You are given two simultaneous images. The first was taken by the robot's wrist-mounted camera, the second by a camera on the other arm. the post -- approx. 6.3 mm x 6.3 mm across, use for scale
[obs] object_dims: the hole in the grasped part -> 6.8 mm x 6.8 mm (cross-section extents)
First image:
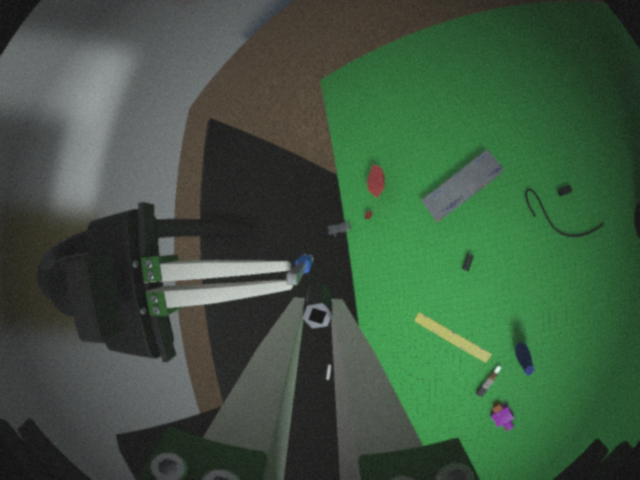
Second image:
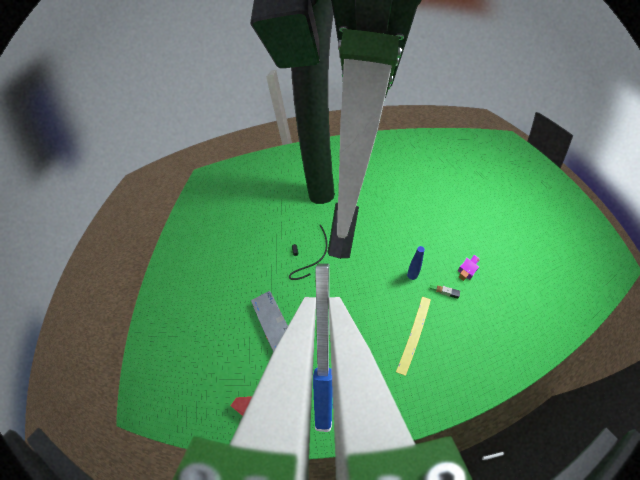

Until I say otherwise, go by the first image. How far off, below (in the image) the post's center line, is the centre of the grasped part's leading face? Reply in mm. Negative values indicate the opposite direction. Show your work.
Leading end at (318, 292), post at (291, 279)
Gap along the axis ≈ 1.1 mm
Pushed straight on, it lands at (318, 292)
Its miss has a component of 12.7 px down in the image
Scale that way ≈ 1.75 px/mm
Offset = 12.7 / 1.75 = 7.3 mm
Answer: +7.3
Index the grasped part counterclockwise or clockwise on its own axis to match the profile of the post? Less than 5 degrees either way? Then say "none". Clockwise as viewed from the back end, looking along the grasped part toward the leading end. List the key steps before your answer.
Across its leading end, its midline runs from (308, 289) to (328, 296)
Matched to the post, that would run from (307, 292) to (328, 293)
So it's rolled about 17° clockwise
Answer: counterclockwise
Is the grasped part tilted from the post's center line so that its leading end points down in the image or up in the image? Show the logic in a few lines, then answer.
Leading end at (318, 292)
20 mm back along its center line: (317, 308)
If it were straight, that would be at (317, 302)
The difference has a component of 6.3 px down in the image
At about 2.02 px/mm, that's 6.3 / 2.02 = 3.1 mm
Its back end leans asin(3.1 / 20) = 9° that way, so its leading end points up in the image
Answer: up
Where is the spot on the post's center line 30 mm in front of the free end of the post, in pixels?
(283, 290)
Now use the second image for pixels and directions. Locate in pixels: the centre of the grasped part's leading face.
(338, 255)
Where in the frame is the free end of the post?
(322, 264)
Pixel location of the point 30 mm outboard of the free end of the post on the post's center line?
(322, 203)
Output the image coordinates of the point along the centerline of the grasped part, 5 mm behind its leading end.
(339, 246)
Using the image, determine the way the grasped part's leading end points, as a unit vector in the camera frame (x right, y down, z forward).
[-0.15, 0.96, 0.23]
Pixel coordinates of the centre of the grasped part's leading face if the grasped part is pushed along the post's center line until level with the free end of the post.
(338, 257)
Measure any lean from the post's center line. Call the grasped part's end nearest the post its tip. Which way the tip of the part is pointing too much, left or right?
It points too much to the left.
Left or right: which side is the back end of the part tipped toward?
Right
